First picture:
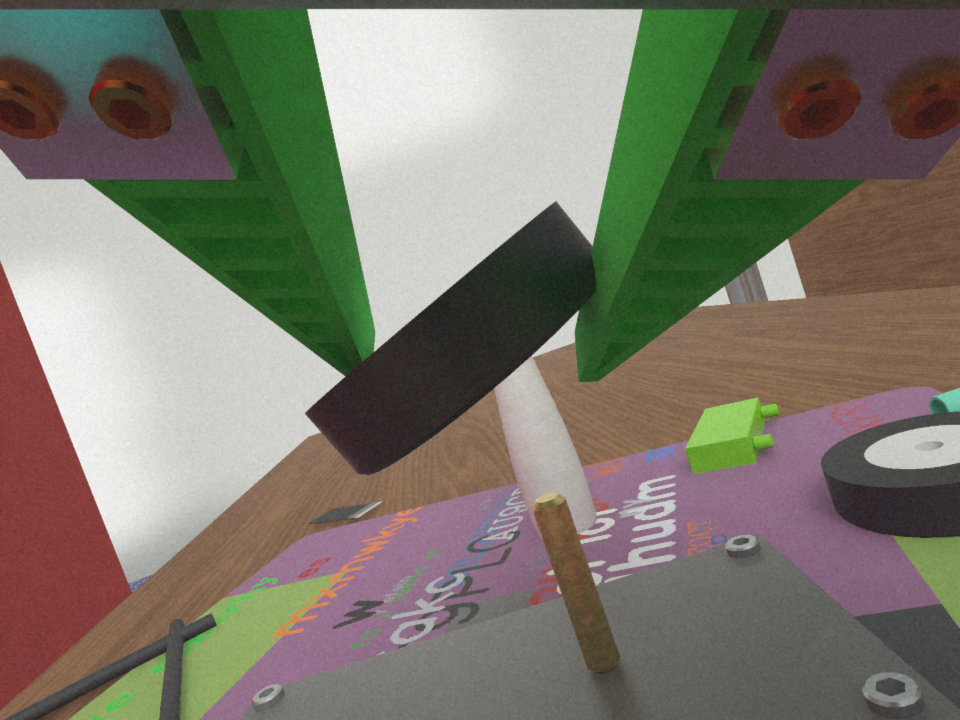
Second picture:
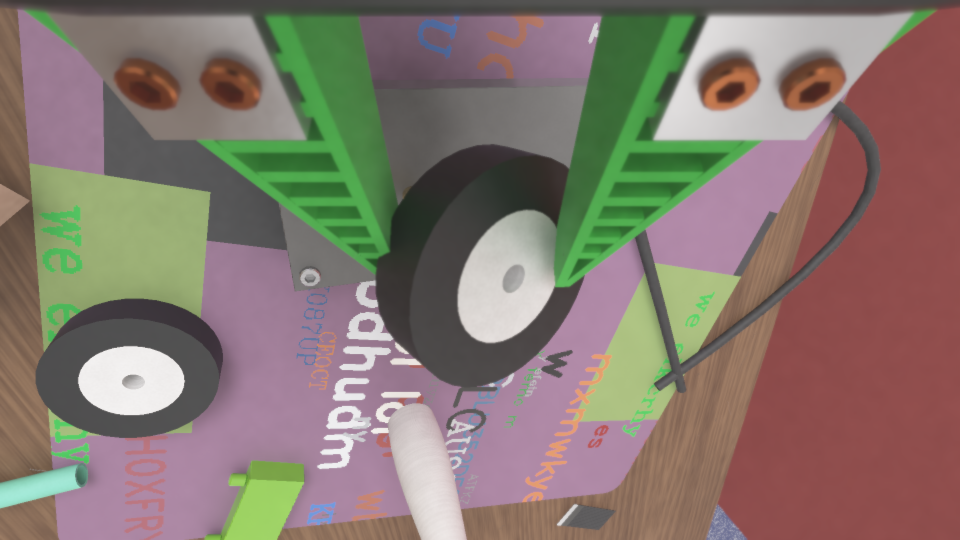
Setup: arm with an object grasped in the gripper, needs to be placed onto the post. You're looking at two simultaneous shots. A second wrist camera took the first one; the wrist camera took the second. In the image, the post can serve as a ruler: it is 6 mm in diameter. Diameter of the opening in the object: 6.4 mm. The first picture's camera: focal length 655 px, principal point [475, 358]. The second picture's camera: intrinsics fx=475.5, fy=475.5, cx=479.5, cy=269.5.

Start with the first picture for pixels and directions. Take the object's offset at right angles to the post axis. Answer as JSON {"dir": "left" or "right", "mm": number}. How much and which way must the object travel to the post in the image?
{"dir": "right", "mm": 3.0}

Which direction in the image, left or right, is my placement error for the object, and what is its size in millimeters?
Left, 3.0 mm

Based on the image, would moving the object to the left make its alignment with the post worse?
Yes

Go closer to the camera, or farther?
Farther.

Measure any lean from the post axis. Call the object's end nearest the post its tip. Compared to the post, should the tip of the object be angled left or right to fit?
Left.

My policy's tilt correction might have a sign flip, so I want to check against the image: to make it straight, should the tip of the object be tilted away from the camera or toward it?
The tip should be tilted toward the camera.
